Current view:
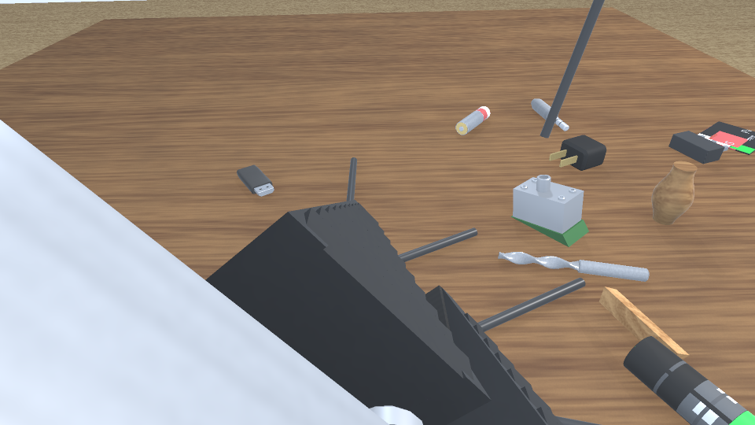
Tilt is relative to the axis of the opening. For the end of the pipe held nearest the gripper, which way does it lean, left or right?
right
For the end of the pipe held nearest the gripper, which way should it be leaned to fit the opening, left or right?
left
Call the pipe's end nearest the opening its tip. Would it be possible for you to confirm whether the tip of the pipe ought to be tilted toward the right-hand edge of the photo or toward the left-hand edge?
It ought to be tilted toward the right-hand edge.
